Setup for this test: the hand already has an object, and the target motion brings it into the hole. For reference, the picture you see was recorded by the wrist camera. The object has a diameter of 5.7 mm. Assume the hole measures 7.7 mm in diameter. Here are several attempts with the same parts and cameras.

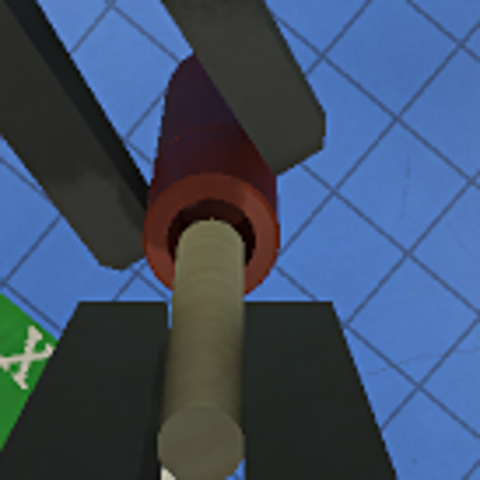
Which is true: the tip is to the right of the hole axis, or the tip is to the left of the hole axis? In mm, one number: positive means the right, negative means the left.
0.0
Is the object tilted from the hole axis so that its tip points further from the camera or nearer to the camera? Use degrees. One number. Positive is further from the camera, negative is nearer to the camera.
0
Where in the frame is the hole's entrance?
(211, 240)
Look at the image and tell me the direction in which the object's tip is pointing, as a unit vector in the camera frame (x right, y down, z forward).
[0.00, -0.22, 0.98]

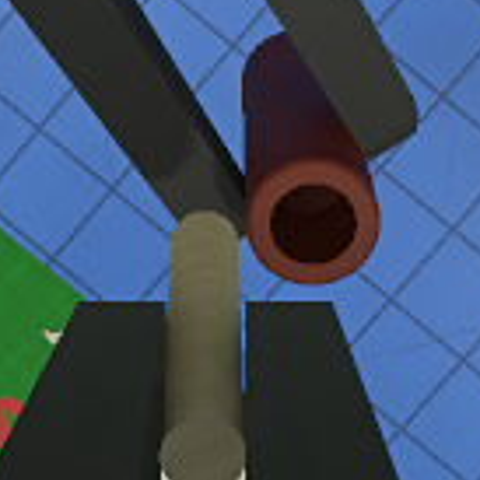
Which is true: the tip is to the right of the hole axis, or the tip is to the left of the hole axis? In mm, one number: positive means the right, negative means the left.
-9.5
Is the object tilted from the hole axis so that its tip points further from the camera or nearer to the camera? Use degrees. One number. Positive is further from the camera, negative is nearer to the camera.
-2
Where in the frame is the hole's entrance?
(313, 224)
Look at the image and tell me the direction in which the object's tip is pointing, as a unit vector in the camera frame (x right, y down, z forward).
[-0.02, -0.26, 0.96]

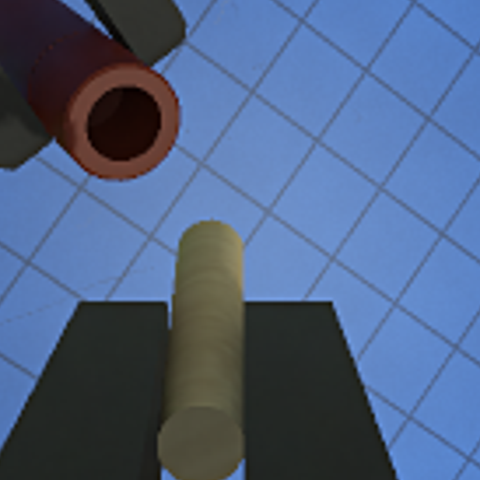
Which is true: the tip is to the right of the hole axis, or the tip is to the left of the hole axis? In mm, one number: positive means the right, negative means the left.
0.0
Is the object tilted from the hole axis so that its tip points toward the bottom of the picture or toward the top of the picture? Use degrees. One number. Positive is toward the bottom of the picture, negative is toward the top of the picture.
0
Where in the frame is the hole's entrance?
(124, 123)
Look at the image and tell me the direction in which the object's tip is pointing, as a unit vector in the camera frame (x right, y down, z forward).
[0.00, -0.22, 0.98]

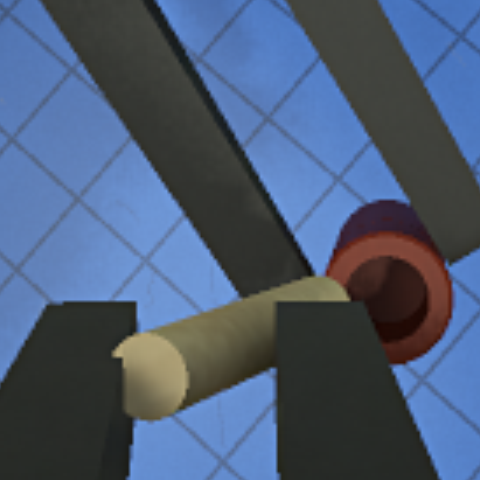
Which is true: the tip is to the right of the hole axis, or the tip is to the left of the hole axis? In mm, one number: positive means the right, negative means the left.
-5.6
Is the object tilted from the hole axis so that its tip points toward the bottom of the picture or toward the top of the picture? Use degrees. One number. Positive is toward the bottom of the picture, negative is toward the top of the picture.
0
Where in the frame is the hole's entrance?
(386, 299)
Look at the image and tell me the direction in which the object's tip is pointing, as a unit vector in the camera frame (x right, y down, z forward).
[0.36, 0.04, 0.93]

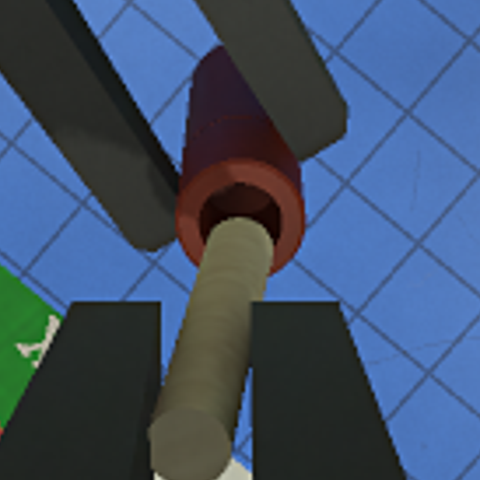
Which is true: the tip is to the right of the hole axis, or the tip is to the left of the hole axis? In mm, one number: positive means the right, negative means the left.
-0.1
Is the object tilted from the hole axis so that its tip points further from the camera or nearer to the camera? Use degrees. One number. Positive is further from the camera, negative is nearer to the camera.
-1
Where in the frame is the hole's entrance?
(240, 223)
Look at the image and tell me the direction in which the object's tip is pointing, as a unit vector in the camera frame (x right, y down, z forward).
[0.10, -0.23, 0.97]

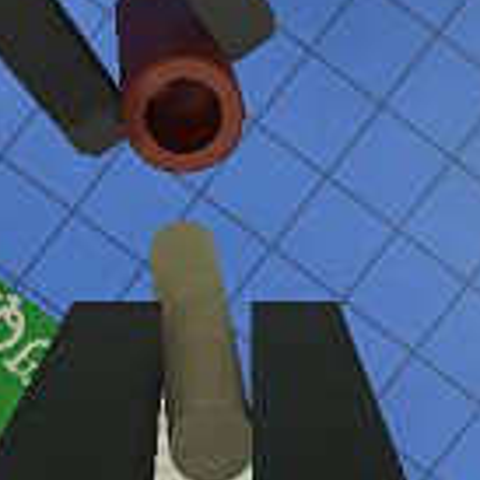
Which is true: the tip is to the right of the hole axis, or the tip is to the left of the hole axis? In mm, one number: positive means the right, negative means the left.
-2.1
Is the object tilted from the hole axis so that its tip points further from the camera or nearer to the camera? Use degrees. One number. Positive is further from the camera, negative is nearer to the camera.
0
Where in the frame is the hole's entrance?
(183, 116)
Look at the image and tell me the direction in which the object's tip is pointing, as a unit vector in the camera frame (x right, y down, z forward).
[-0.09, -0.22, 0.97]

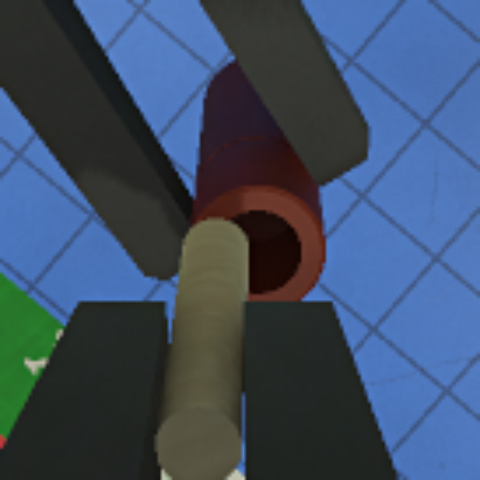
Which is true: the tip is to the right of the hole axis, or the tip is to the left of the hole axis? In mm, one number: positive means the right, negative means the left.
-3.6
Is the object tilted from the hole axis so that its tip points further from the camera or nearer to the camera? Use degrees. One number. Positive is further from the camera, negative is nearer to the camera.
0
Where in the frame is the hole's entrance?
(257, 252)
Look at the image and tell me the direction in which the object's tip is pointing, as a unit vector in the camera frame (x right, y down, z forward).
[0.02, -0.22, 0.97]

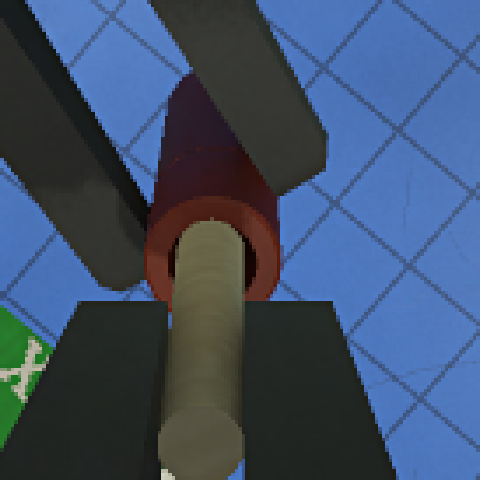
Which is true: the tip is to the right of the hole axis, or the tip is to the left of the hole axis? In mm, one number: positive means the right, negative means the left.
-0.2
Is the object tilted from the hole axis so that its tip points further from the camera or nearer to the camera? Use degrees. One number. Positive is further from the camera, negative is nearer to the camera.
0
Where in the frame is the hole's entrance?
(212, 264)
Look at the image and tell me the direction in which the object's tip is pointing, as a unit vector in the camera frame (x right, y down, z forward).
[0.00, -0.22, 0.98]
